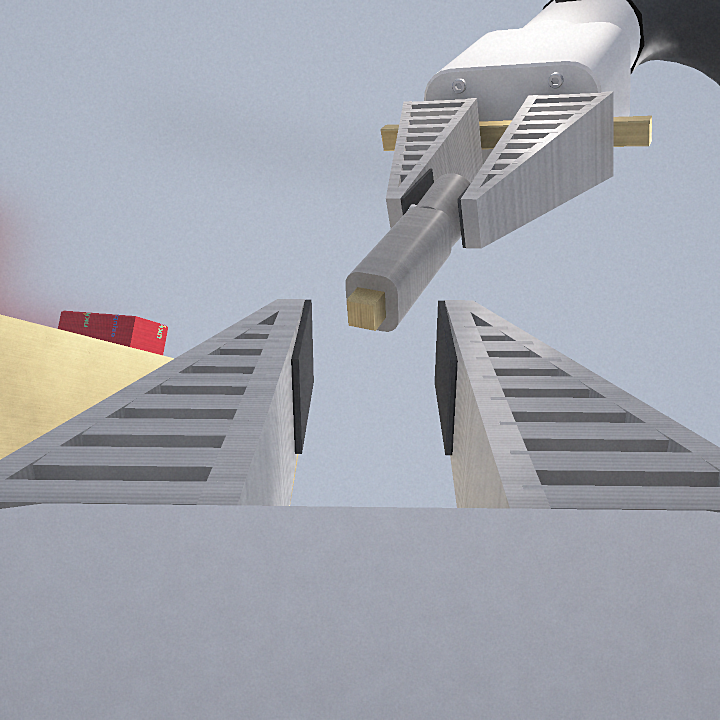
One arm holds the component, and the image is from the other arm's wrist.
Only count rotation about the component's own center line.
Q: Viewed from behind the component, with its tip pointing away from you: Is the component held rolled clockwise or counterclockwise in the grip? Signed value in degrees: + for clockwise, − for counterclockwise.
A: -7
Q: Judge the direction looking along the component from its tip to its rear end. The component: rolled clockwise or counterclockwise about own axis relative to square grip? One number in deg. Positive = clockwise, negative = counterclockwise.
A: +7
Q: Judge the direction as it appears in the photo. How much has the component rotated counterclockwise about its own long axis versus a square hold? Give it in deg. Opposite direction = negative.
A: -7
